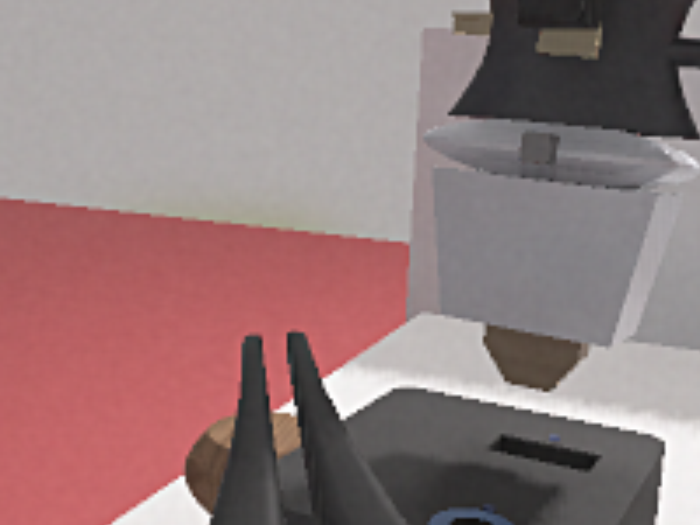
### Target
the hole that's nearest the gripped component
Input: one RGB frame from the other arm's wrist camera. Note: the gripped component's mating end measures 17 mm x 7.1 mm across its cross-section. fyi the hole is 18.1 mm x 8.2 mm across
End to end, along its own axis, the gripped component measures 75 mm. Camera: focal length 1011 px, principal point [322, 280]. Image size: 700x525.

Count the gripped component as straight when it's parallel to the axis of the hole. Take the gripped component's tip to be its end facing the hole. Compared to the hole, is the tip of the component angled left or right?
Left.

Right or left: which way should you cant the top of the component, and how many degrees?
Left, 3 degrees

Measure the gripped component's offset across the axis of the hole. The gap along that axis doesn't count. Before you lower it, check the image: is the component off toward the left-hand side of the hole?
Yes

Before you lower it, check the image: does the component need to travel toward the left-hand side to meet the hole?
No

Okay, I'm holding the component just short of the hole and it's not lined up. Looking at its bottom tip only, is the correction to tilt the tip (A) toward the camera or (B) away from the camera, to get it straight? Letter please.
B

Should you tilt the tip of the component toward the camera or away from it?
away
